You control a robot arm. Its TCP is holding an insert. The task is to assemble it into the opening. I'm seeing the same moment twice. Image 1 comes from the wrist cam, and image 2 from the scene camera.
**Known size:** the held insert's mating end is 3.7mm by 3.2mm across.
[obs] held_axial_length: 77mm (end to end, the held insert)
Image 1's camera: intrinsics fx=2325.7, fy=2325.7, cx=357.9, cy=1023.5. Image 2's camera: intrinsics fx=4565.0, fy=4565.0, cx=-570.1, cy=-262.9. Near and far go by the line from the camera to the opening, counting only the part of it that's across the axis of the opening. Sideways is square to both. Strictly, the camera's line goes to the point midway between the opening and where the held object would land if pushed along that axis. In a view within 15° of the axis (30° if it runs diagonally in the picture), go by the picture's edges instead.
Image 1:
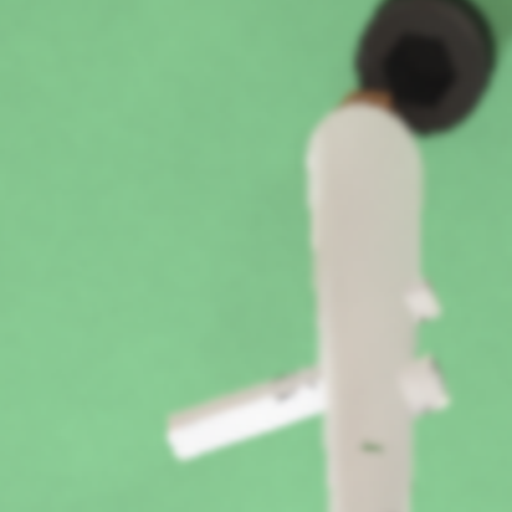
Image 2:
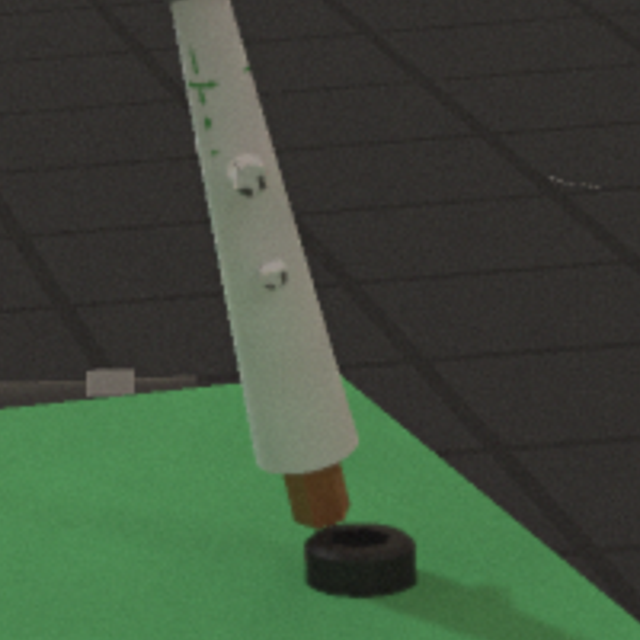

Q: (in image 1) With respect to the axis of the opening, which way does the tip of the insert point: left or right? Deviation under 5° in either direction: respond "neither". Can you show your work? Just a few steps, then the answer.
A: Tip at (364, 121)
30 mm back along its center line: (369, 477)
If it were straight, that would be at (207, 377)
The difference has a component of 191.7 px right
At about 25.03 px/mm, that's 191.7 / 25.03 = 7.7 mm
Its back end leans asin(7.7 / 30) = 15° that way, so its tip points left
=> Left
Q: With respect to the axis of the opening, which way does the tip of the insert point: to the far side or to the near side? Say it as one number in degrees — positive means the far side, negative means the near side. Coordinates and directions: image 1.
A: -1
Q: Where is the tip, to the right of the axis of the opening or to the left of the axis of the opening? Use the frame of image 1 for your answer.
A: Left
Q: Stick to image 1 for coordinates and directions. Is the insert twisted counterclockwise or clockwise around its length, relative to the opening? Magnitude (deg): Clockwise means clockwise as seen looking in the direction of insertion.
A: 3° clockwise
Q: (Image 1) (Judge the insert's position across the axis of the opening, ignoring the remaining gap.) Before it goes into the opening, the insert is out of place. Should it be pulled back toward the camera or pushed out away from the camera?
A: Pulled back
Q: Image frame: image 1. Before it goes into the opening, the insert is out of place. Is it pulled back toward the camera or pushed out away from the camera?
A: Pushed out
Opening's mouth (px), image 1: (419, 70)
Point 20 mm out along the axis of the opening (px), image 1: (329, 223)
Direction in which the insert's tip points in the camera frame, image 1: [-0.01, -0.75, 0.67]
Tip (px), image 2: (322, 515)
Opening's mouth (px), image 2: (359, 538)
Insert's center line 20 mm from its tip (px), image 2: (254, 229)
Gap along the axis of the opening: 0.6 mm
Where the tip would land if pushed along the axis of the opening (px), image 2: (323, 523)
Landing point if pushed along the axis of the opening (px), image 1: (367, 117)
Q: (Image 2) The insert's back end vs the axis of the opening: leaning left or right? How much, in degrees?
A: 9° left
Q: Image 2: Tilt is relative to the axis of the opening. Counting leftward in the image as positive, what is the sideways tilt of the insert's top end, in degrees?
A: 9°
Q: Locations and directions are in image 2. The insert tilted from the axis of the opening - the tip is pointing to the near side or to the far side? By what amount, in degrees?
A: 12° to the far side
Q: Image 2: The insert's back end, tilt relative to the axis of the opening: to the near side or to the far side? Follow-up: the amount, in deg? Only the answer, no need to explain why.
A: 12° to the near side
